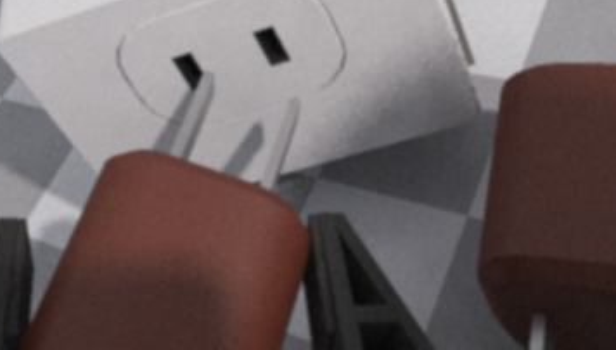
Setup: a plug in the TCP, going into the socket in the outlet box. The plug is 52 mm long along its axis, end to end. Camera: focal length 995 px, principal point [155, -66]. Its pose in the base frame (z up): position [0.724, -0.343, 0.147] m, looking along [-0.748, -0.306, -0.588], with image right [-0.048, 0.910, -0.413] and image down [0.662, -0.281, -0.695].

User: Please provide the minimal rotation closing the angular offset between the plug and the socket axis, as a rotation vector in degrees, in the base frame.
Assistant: [0, -1, 25]

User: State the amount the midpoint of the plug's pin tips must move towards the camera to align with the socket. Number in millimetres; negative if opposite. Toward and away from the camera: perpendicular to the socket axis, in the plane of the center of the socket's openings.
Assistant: +2.0

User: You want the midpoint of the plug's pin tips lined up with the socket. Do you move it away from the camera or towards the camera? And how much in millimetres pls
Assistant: Towards, 2.0 mm

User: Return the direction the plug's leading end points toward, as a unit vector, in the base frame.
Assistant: [-0.93, 0.36, 0.02]

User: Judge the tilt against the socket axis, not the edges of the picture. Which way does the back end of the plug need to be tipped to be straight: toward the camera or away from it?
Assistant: The back end needs to be tipped toward the camera.

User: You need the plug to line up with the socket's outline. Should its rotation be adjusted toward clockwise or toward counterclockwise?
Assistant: It should be adjusted toward counterclockwise.

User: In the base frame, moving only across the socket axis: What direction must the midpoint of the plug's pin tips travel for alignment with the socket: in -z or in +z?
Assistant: +z

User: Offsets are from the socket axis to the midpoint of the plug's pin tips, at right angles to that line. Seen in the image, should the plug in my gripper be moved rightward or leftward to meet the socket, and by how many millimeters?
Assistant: Leftward, 2.5 mm

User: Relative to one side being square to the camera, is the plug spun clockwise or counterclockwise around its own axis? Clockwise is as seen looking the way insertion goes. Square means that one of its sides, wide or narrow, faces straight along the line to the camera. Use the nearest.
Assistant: Counterclockwise

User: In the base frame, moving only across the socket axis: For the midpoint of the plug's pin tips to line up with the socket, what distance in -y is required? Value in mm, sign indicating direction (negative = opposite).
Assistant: +1.8

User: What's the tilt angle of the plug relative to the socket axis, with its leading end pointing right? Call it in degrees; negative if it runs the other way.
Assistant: +24

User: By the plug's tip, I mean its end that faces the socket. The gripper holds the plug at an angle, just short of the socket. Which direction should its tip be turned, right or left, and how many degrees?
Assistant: Left, 24 degrees
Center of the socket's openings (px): [231, 59]
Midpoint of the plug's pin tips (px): [252, 94]
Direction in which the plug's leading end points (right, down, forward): [0.37, -0.73, 0.58]
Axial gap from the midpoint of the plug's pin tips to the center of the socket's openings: 5.3 mm
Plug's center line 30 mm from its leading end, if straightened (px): [273, 285]
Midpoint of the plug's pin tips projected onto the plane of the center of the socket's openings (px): [249, 67]
